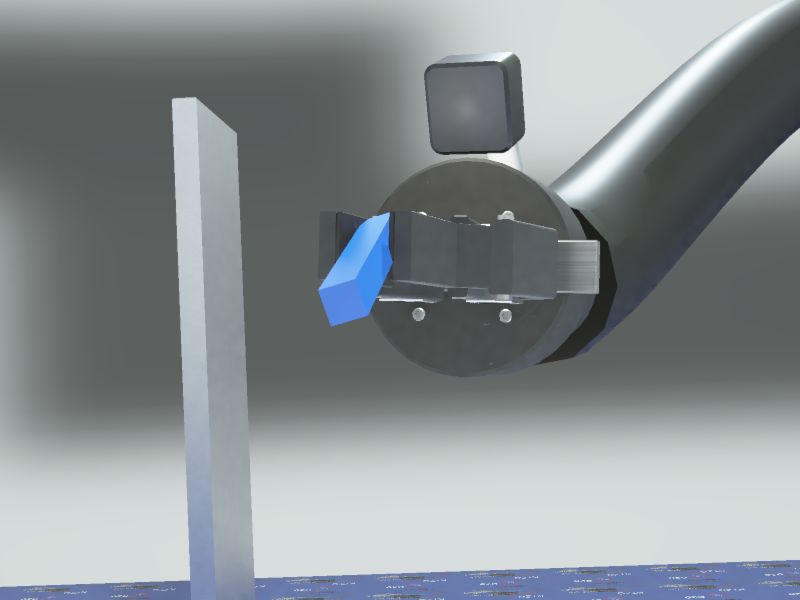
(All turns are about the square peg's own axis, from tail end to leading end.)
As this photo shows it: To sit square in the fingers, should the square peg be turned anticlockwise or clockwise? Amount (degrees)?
clockwise, 14 degrees
